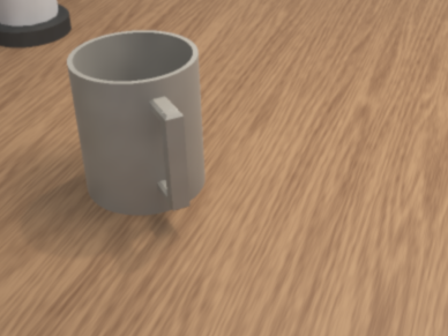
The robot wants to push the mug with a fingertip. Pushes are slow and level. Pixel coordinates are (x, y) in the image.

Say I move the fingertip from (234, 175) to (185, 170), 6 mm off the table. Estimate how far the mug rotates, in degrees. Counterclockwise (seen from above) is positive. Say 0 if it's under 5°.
11
